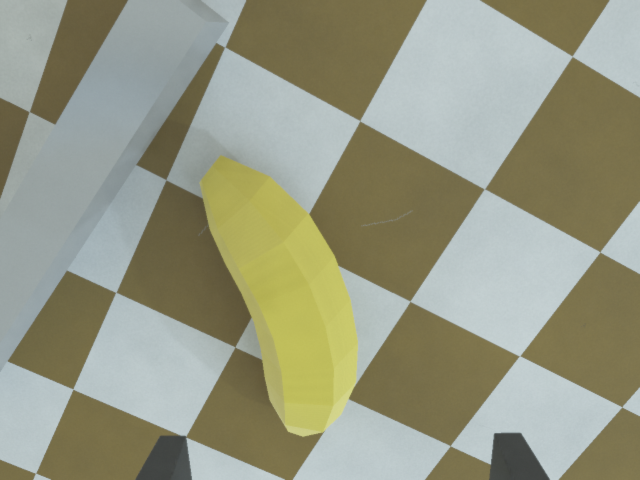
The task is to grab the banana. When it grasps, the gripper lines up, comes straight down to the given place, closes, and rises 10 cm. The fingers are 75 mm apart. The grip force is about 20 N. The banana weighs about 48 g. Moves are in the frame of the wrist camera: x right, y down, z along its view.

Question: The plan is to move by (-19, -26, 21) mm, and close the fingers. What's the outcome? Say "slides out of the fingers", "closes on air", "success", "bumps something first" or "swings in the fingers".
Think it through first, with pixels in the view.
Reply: Open fingertips: (142, 344) and (403, 340)
Their height above the table: 32 mm
Way in: clear.
Between the pads: nothing. They close 4 mm short of it.
Answer: closes on air

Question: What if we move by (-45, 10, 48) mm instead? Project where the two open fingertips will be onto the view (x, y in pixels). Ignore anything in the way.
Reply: (89, 437) and (311, 436)

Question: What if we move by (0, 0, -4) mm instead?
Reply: (185, 472) and (496, 470)
